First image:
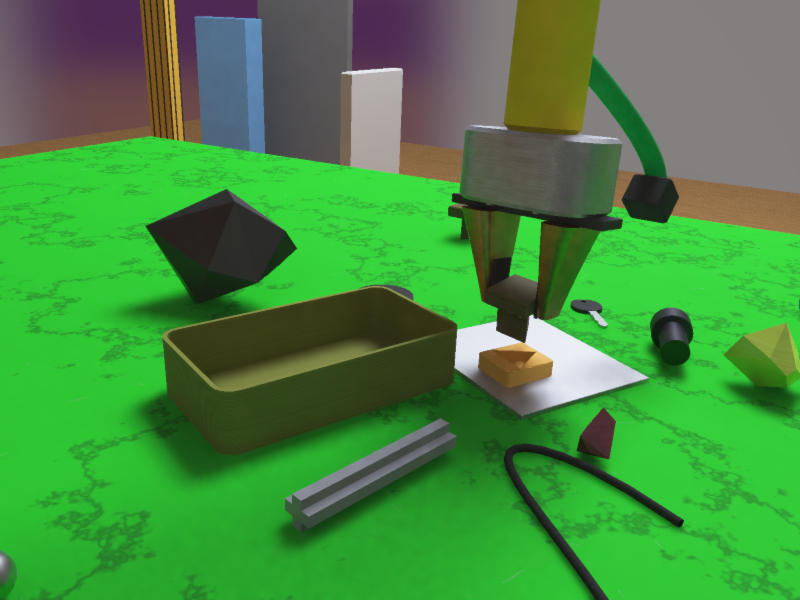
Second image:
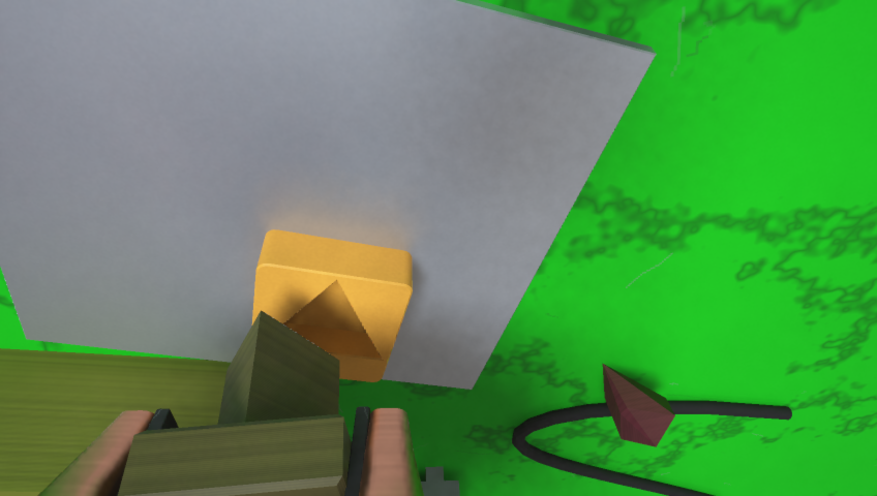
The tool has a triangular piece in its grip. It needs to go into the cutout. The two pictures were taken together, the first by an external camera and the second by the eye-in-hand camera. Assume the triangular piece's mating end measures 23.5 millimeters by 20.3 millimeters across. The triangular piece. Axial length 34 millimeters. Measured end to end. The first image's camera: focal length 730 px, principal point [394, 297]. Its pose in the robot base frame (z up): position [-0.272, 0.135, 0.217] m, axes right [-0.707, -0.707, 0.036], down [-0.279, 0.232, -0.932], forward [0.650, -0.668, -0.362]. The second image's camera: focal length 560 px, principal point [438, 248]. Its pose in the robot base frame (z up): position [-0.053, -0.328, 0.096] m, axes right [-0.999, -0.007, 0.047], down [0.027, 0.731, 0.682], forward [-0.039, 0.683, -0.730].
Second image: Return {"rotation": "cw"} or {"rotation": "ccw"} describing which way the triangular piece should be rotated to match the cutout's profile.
{"rotation": "cw"}
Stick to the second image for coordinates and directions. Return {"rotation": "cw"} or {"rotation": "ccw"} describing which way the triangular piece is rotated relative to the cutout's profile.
{"rotation": "ccw"}
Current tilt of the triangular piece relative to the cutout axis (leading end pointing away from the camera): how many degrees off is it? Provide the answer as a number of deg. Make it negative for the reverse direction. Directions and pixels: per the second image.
-5
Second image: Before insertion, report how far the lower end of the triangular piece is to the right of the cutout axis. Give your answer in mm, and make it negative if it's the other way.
-9.7
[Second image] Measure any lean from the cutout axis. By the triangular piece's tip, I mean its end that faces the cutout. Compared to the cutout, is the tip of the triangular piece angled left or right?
Left.
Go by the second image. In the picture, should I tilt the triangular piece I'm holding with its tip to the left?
No
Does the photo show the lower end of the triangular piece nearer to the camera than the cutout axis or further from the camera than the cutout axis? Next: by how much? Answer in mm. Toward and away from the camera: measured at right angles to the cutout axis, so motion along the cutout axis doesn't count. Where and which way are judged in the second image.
Nearer, 7.0 mm
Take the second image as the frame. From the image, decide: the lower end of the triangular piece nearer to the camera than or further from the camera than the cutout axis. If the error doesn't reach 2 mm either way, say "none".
Nearer
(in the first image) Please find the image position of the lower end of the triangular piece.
[516, 334]
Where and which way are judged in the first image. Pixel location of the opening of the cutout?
[516, 356]
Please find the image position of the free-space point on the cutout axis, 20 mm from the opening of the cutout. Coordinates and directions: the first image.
[519, 328]
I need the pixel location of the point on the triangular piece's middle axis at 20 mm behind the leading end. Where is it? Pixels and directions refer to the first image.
[518, 307]
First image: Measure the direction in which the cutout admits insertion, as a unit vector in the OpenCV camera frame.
[-0.04, 0.93, 0.36]
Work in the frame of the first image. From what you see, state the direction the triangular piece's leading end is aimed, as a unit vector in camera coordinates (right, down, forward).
[0.01, 0.89, 0.46]
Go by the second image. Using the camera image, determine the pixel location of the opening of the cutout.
[326, 330]
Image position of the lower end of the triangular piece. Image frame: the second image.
[277, 343]
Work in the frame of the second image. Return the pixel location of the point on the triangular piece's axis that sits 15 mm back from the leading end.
[269, 413]
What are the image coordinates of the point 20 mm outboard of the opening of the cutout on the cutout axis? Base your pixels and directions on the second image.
[316, 409]
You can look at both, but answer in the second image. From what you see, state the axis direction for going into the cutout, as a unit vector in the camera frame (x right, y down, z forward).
[-0.05, -0.68, 0.73]
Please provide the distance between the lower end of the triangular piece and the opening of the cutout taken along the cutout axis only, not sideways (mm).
10.2 mm
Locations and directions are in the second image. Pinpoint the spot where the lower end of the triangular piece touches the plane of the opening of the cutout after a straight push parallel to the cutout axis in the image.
[285, 305]
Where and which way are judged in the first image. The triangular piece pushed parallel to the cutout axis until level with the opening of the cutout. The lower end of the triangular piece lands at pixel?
[515, 348]
